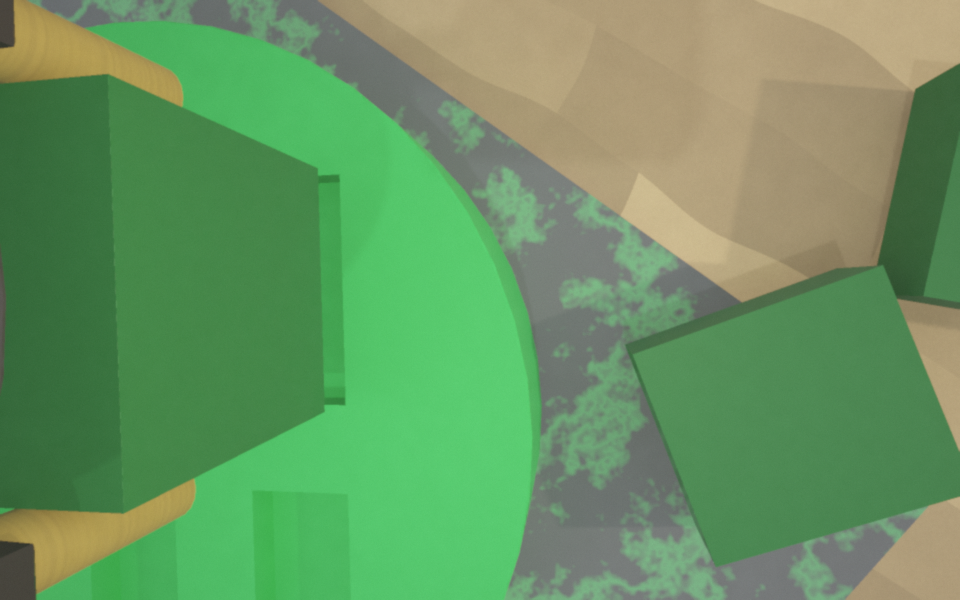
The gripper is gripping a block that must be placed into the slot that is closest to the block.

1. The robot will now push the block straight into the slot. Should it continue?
Yes. It's lined up and straight, so push it straight in.
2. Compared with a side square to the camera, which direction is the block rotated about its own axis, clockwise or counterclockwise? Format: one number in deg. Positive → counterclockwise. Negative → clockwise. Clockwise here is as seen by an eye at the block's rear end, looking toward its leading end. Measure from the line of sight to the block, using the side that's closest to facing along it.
0
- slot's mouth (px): (293, 291)
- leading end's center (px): (271, 291)
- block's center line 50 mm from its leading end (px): (84, 296)
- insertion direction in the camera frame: [0.16, -0.02, 0.99]
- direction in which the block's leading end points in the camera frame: [0.16, -0.03, 0.99]
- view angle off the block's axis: 29°
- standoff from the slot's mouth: 10 mm
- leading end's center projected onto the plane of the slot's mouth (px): (293, 291)
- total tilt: 0°
